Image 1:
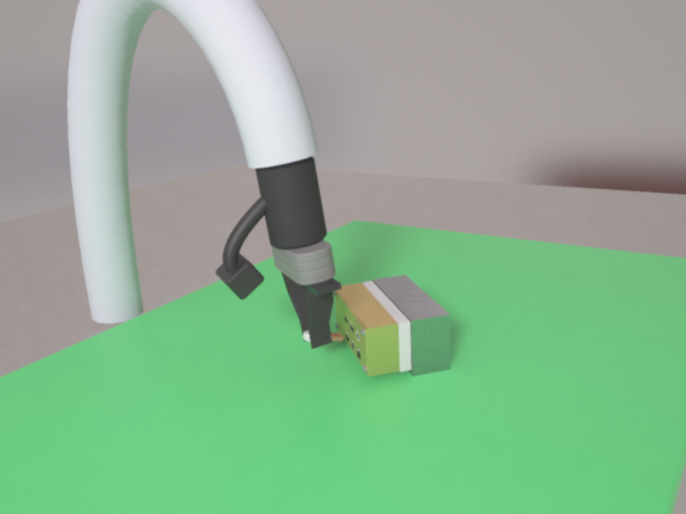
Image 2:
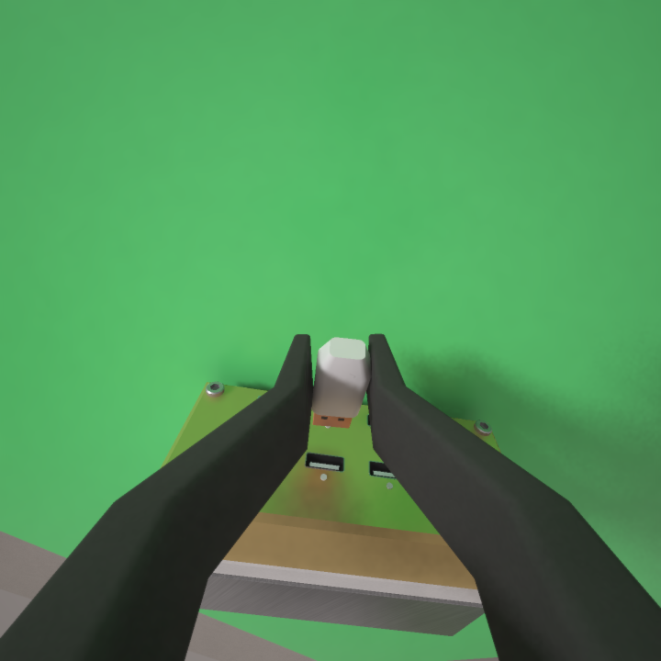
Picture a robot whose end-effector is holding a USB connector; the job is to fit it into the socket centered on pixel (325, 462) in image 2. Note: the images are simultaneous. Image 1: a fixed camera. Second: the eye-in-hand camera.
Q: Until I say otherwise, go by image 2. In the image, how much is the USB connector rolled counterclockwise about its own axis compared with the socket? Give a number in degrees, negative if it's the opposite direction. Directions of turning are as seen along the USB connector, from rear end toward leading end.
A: 2
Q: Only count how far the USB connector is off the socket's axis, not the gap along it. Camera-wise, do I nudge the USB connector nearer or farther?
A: nearer
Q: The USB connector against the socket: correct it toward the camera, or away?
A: toward the camera
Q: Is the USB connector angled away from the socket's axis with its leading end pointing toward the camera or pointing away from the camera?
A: Away
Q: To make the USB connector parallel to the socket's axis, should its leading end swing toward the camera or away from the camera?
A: Toward
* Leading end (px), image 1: (341, 337)
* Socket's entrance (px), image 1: (351, 327)
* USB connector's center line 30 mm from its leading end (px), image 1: (312, 336)
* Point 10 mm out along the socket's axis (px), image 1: (342, 329)
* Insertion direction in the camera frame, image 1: [0.96, -0.13, 0.23]
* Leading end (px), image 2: (331, 420)
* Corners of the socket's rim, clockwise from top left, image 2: (307, 452), (344, 457), (343, 471), (305, 466)
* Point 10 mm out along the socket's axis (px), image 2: (329, 443)
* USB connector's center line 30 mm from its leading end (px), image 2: (343, 366)
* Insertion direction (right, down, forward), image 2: [-0.16, 0.81, 0.57]
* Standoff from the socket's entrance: 11.1 mm
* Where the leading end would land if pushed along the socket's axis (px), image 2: (326, 441)
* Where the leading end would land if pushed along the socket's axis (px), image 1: (352, 335)
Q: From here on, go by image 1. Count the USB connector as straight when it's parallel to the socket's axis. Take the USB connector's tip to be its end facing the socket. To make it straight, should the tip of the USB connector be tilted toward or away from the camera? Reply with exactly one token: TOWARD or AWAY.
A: TOWARD
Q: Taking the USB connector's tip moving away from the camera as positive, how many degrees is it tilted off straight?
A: 6°
